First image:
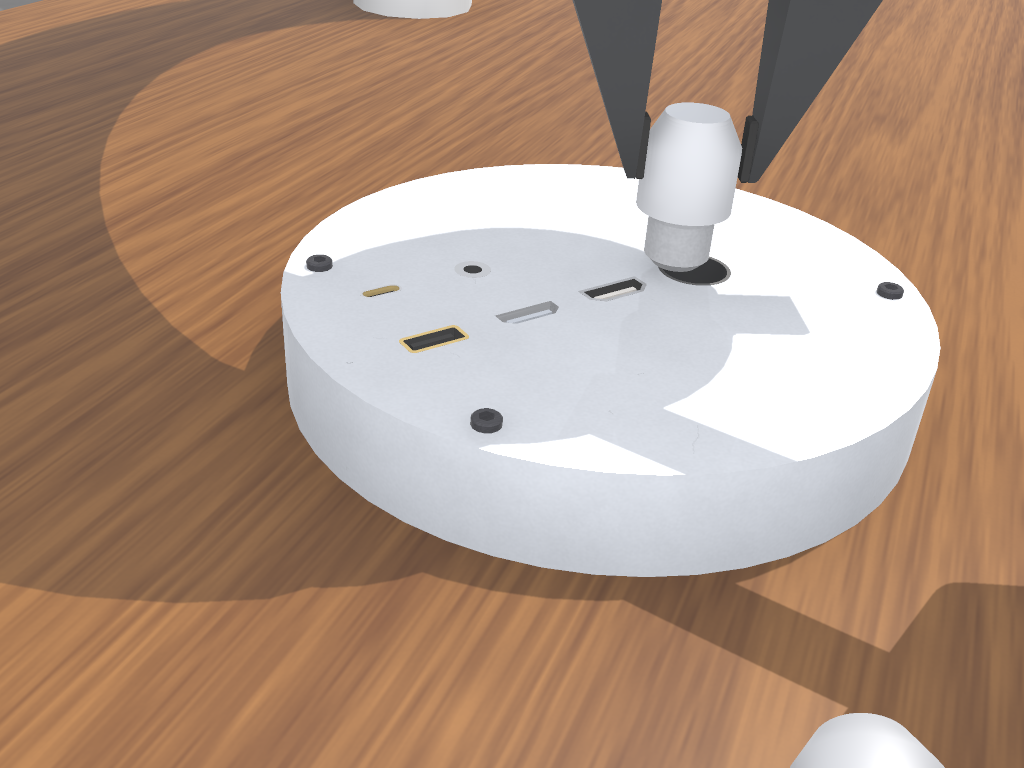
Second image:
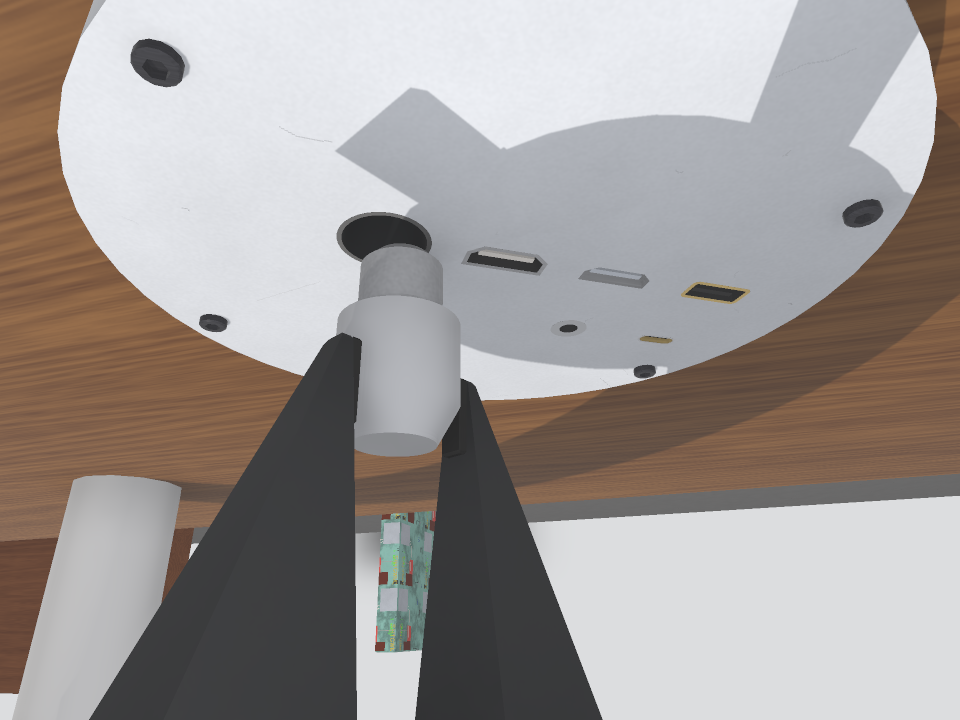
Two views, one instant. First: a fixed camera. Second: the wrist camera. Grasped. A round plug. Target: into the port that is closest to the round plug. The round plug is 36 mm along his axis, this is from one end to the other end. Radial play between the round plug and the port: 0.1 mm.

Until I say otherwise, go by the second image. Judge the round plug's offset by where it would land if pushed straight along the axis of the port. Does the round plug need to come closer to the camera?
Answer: Yes.

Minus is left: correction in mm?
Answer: -3 mm

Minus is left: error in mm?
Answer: 3 mm

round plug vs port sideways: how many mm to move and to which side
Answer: 3 mm, left
